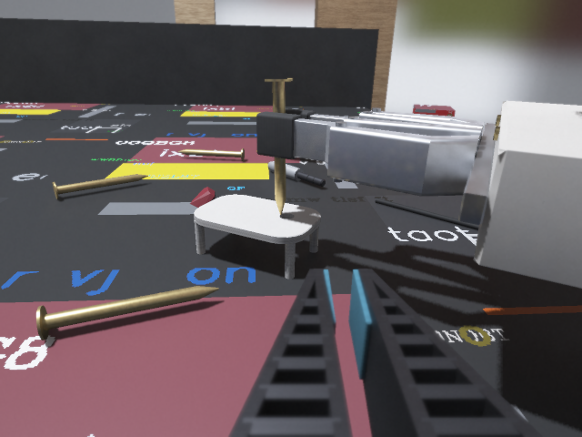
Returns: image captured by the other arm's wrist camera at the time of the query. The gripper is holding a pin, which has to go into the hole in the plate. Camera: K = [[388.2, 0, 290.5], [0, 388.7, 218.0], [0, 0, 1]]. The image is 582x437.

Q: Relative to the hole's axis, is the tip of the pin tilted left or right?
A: Right

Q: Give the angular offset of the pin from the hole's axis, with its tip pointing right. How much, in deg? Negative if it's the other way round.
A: 2

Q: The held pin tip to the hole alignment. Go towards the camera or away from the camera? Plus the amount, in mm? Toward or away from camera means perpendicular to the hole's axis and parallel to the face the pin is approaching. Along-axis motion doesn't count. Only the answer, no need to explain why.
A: Towards, 2 mm

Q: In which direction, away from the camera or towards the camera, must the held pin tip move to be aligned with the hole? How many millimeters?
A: Towards, 2 mm

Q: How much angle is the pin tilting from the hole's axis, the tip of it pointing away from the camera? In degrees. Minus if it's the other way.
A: -3

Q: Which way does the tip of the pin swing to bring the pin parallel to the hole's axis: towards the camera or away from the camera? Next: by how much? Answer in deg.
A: Away, 3°
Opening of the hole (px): (286, 216)
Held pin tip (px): (280, 214)
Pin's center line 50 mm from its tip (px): (279, 119)
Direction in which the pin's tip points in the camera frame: [0.01, 0.94, 0.34]

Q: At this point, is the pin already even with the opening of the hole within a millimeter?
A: Yes
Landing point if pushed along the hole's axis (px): (280, 214)
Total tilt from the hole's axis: 4°
